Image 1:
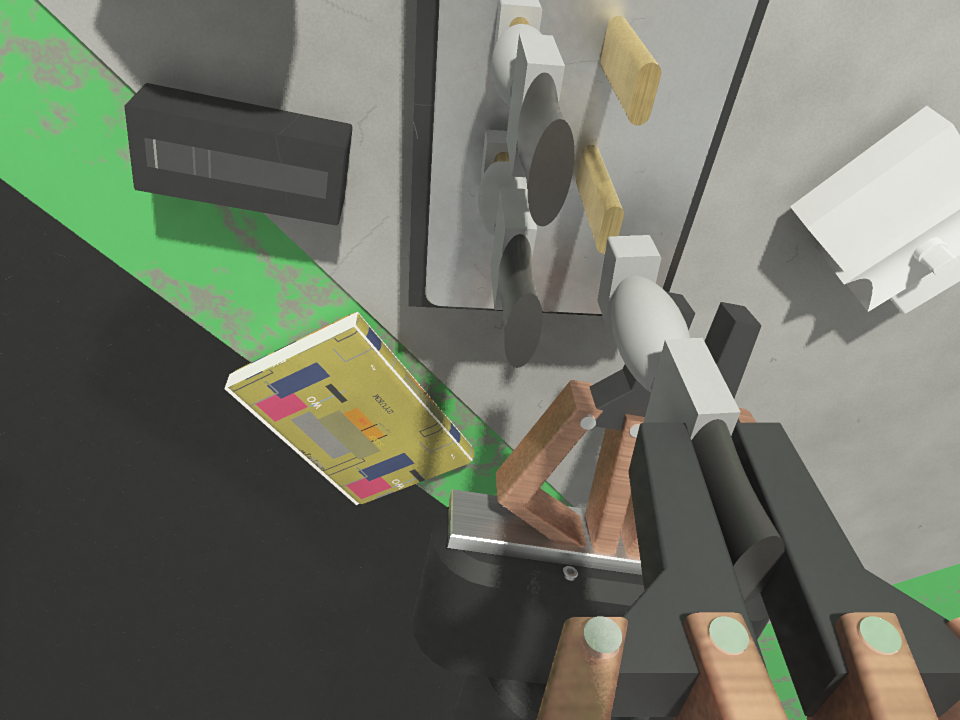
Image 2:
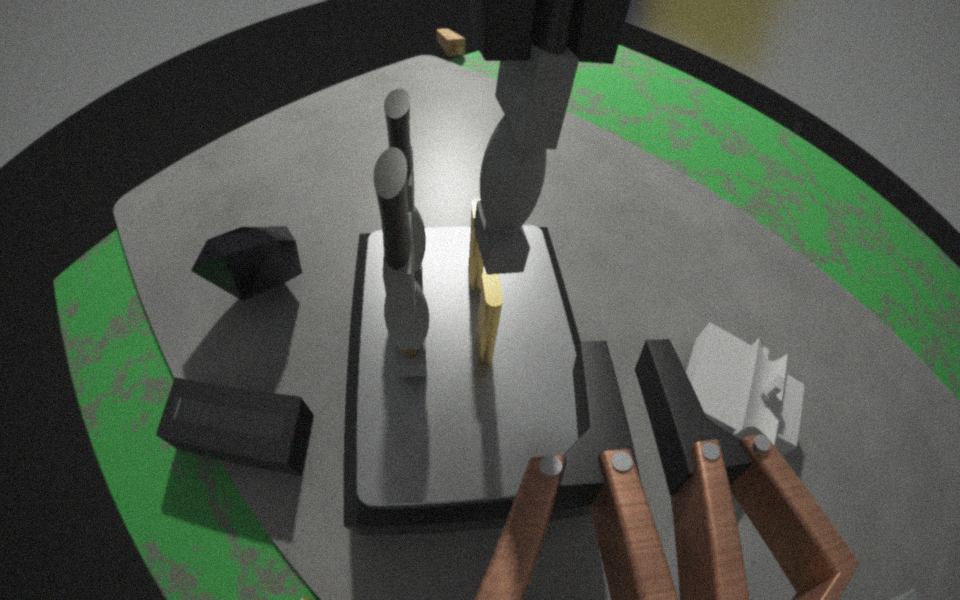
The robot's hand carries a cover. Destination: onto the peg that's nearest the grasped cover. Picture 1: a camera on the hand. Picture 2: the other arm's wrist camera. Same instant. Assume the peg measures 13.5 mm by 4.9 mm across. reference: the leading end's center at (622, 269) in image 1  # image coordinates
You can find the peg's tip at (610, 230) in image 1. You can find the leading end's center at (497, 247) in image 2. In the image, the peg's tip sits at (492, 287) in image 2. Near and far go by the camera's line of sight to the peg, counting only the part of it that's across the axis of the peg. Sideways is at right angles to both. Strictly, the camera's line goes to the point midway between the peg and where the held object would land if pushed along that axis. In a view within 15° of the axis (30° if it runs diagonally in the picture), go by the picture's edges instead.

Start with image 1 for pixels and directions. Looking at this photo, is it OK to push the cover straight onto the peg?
No. Swing the cover's rear end 2 degrees left, pivoting on its leading end. Twist it 5 degrees clockwise, as seen from its rear end. Then push it straight on.
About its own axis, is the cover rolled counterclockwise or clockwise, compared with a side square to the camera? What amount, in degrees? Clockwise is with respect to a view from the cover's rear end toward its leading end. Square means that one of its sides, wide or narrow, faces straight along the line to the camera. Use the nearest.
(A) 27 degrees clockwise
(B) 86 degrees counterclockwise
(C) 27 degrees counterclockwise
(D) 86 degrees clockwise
A
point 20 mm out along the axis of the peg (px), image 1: (626, 276)
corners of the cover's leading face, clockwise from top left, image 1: (607, 235), (650, 234), (636, 300), (596, 302)
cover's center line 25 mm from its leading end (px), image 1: (652, 339)
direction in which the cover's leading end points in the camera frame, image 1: [-0.07, -0.67, 0.74]
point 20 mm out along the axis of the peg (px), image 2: (499, 238)
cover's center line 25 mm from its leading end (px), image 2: (513, 169)
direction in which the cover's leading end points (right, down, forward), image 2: [-0.11, 0.60, 0.79]
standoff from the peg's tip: 0.017 m
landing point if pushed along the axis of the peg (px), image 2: (492, 288)
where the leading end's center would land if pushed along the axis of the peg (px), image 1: (609, 231)
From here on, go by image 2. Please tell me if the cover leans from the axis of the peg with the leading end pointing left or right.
left
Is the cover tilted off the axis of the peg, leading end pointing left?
yes
